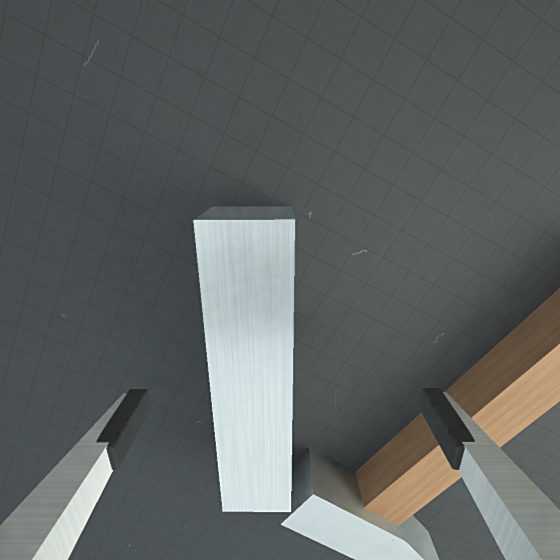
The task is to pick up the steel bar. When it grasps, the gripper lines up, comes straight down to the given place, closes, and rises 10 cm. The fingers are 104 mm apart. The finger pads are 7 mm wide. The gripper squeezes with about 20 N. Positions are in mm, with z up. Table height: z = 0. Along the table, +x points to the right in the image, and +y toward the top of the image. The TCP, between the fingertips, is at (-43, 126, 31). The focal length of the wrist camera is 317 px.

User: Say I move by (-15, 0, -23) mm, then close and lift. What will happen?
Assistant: It's held firmly, and lifts cleanly.

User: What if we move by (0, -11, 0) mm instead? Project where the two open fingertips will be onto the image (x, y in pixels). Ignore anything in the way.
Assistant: (154, 421) and (414, 420)

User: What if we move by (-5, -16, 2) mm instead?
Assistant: (141, 434) and (402, 433)
